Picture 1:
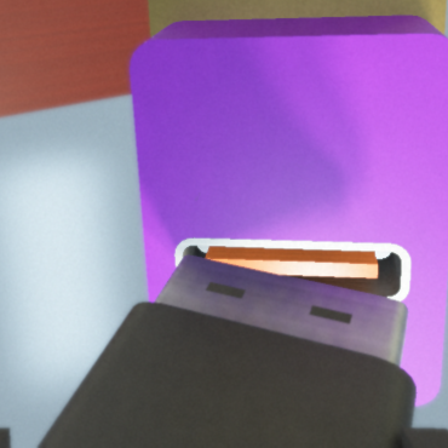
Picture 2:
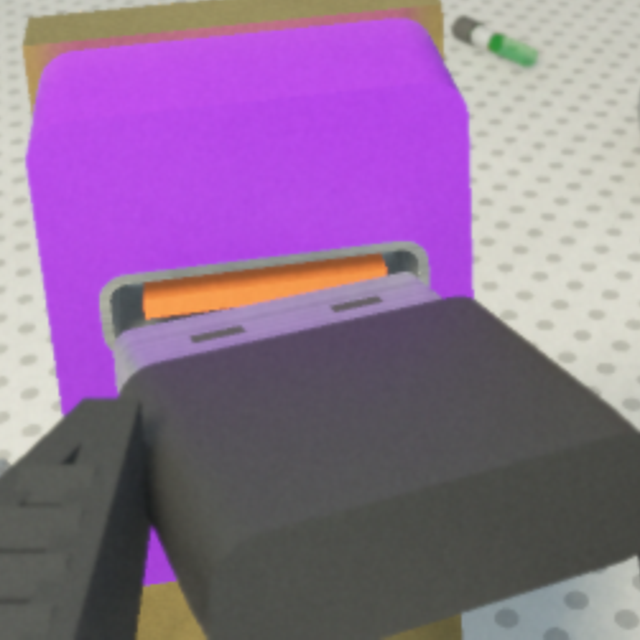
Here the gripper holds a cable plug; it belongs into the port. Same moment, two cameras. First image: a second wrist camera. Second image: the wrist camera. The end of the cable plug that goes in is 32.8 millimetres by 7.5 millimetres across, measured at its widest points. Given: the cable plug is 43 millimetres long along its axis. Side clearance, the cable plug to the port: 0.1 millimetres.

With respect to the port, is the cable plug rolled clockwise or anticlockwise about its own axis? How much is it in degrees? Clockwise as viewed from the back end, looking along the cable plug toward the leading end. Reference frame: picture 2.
clockwise, 2 degrees
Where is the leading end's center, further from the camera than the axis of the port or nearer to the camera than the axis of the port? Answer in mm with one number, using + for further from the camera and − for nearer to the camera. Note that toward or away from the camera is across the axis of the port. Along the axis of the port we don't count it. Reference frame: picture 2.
0
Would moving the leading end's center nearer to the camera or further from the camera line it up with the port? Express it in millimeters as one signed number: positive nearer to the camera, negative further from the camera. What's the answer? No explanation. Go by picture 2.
0
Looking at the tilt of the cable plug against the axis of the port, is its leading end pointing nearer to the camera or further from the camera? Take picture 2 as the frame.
further
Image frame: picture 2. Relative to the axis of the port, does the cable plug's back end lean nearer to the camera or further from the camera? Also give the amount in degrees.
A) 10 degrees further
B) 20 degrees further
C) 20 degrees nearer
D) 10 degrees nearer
D
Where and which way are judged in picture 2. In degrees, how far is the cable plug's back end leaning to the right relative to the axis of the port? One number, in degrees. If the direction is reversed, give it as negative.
14
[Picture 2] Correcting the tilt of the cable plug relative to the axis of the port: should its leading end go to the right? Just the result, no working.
yes
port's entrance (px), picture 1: (289, 270)
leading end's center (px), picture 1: (287, 295)
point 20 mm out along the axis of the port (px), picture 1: (284, 354)
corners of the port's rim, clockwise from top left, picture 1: (181, 244), (402, 251), (400, 297), (184, 288)
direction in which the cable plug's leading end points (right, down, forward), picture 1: [0.37, -0.45, 0.81]
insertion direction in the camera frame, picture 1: [0.15, -0.29, 0.94]
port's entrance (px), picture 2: (267, 298)
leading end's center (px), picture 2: (273, 333)
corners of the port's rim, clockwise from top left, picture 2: (108, 286), (417, 247), (420, 309), (116, 349)
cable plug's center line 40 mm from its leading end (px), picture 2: (437, 531)
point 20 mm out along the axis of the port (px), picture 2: (286, 416)
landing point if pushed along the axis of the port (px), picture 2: (267, 297)
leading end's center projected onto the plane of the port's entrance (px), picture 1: (289, 271)
